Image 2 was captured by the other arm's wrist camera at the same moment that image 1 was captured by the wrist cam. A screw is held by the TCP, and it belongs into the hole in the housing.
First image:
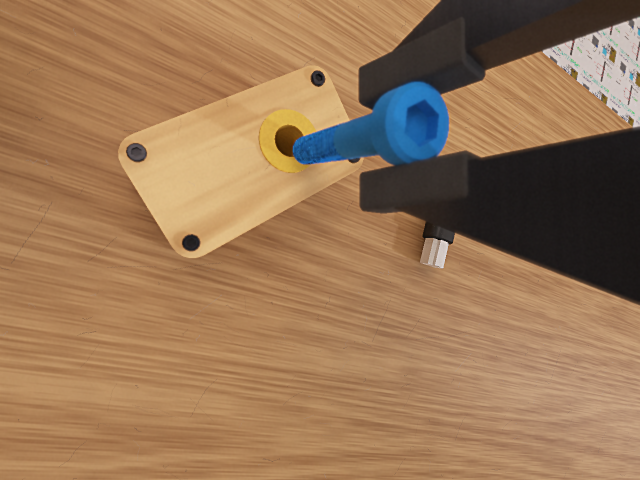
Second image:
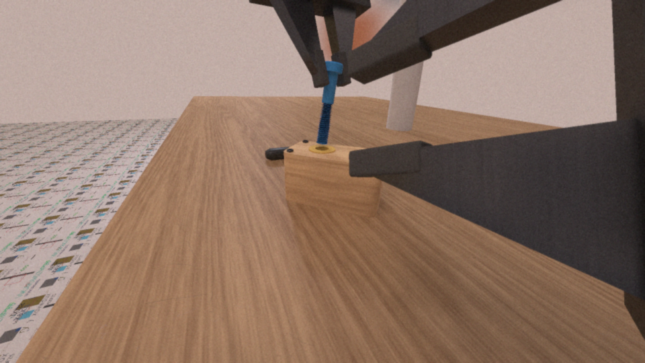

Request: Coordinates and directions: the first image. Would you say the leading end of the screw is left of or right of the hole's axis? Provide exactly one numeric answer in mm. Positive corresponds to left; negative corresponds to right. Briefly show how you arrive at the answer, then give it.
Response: Tip at [305, 150], hole at [290, 140]
Gap along the axis ≈ 2.6 mm
Pushed straight in, it lands at [302, 152]
Its miss has a component of 12.4 px right
Scale that way ≈ 2.63 px/mm
Offset = 12.4 / 2.63 = 4.7 mm
=> -4.7
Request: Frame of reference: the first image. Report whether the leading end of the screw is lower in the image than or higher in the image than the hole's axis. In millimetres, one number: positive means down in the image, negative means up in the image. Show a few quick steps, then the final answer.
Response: Tip at [305, 150], hole at [290, 140]
Gap along the axis ≈ 2.6 mm
Pushed straight in, it lands at [302, 152]
Its miss has a component of 10.2 px down in the image
Scale that way ≈ 2.79 px/mm
Offset = 10.2 / 2.79 = 3.7 mm
=> 3.7
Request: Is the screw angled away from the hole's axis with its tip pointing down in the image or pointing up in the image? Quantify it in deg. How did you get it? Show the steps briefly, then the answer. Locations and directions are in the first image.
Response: Tip at [305, 150]
50 mm back along its center line: [386, 131]
If it were straight, that would be at [388, 99]
The difference has a component of 32.0 px down in the image
At about 4.5 px/mm, that's 32.0 / 4.5 = 7.1 mm
Its back end leans asin(7.1 / 50) = 8° that way, so its tip points up in the image
=> 8 deg up
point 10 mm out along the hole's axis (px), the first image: [300, 133]
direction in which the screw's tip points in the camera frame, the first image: [-0.40, -0.15, 0.90]
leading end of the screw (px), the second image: [321, 143]
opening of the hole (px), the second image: [322, 148]
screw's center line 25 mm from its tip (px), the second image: [326, 113]
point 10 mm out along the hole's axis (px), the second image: [322, 136]
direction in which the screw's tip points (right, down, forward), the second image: [-0.14, 0.93, 0.33]
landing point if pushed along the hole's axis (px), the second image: [321, 146]
